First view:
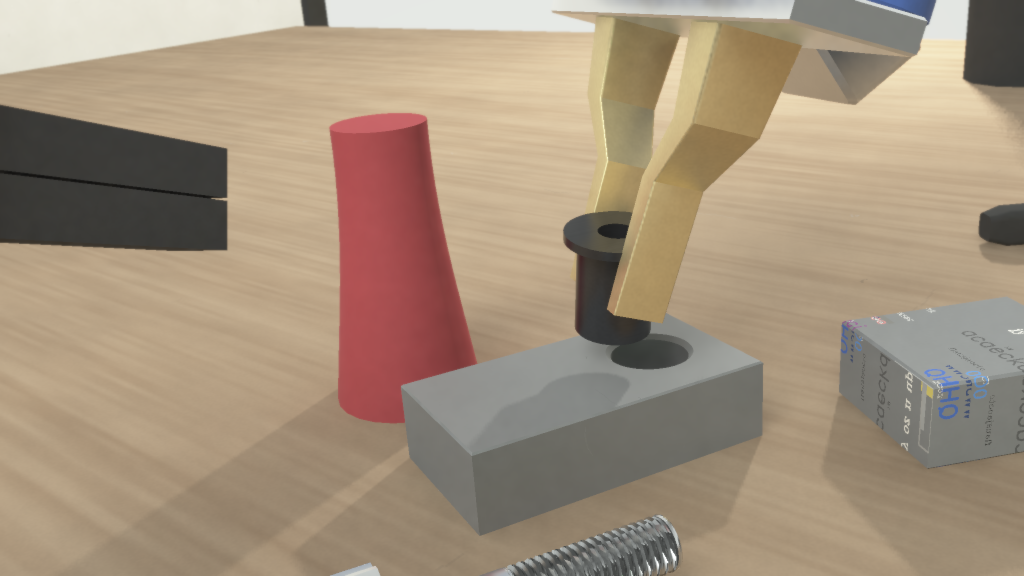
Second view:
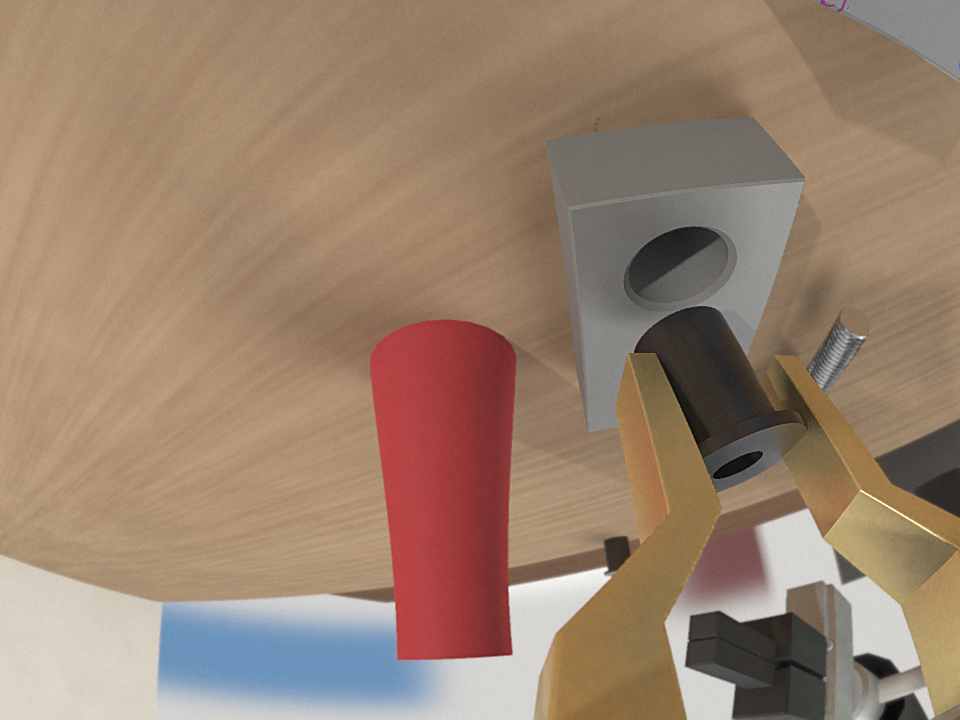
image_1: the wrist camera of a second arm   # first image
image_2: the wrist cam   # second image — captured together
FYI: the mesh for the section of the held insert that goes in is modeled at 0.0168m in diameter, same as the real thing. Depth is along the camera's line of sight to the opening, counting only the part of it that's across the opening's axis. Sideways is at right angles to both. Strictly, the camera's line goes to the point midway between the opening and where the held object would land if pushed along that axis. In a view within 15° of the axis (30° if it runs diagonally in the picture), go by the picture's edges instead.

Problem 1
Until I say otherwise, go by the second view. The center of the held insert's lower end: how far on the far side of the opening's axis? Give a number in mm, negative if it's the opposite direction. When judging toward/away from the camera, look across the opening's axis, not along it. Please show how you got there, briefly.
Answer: The second view: leading end at (680, 341), opening at (681, 272)
The first view: leading end at (612, 326), opening at (649, 350)
Let g be the gap along the axis, d the offset away from the second view's camera, and s the offset to the right in the second view
s ≈ -4.4 mm
In the second view it looks 10.2 mm out along the axis: 0.78 g + 0.63 d + 0.02 s = 10.2
In the first view it looks 5.5 mm out along the axis: 0.91 g - 0.33 d - 0.24 s = 5.5
Solving: g = 7.5 mm, d = 7.1 mm
Final answer: 7.1
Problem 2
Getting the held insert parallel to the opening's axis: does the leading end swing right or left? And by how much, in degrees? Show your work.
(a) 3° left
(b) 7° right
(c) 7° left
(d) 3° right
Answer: Leading end at (680, 341)
20 mm back along its center line: (730, 447)
If it were straight, that would be at (715, 452)
The difference has a component of 15.9 px right
At about 6.68 px/mm, that's 15.9 / 6.68 = 2.4 mm
Its tail end leans asin(2.4 / 20) = 7° that way, so its leading end points left
Final answer: b
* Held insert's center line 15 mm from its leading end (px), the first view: (615, 265)
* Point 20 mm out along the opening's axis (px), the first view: (646, 267)
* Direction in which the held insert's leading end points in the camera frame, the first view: [0.00, 0.90, 0.44]
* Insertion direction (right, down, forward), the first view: [0.07, 0.93, 0.35]
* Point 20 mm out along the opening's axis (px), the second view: (723, 377)
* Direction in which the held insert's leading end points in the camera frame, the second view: [-0.17, -0.80, 0.57]
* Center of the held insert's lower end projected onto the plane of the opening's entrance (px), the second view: (667, 306)
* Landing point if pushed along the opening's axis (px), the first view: (613, 357)
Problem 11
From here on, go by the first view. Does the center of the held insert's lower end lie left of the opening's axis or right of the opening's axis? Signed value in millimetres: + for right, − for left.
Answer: -7.9
